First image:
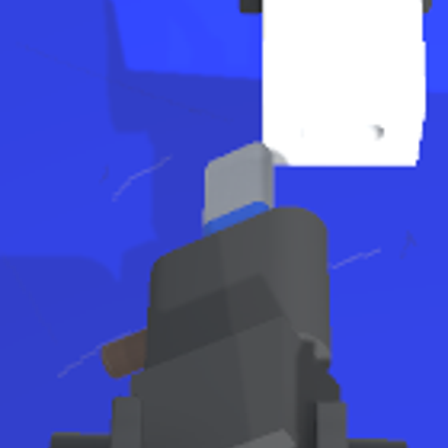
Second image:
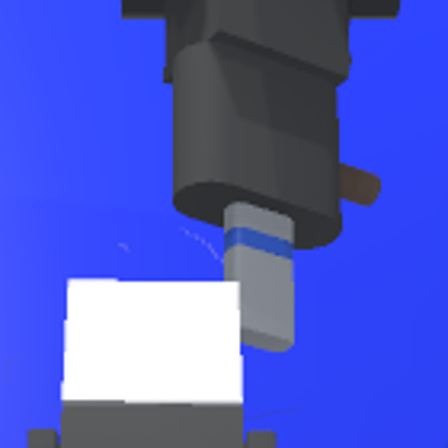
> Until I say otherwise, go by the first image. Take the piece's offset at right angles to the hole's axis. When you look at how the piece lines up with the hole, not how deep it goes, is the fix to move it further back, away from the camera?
No

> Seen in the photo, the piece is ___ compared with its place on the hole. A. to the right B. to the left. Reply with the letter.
B

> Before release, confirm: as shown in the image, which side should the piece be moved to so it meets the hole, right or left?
Right

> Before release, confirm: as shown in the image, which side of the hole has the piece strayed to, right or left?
Left

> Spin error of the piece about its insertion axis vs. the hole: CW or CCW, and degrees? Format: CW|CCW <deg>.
CCW 30

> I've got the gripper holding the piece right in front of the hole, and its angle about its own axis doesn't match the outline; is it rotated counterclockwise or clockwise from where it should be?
It's rotated 30° counterclockwise from where it should be.

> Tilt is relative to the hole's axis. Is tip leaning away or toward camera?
away

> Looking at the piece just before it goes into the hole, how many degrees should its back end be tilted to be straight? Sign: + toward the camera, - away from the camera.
-18°
